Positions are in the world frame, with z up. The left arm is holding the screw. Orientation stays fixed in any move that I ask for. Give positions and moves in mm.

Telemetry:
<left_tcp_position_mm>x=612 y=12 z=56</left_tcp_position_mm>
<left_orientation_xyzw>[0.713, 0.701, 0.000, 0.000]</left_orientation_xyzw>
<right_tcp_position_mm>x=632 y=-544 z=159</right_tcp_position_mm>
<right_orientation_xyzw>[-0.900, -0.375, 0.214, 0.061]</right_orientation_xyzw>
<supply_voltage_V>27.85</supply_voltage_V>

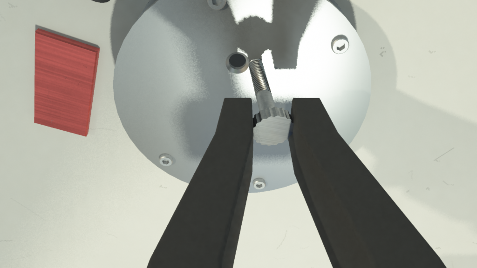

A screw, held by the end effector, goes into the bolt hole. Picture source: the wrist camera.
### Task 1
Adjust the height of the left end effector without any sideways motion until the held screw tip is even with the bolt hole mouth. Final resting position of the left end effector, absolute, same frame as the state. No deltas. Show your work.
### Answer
Now at x=612 y=12 z=56
Move by x=0 y=0 z=-2
x: 612 + 0 = 612
y: 12 + 0 = 12
z: 56 - 2 = 54
Final answer: x=612 y=12 z=54
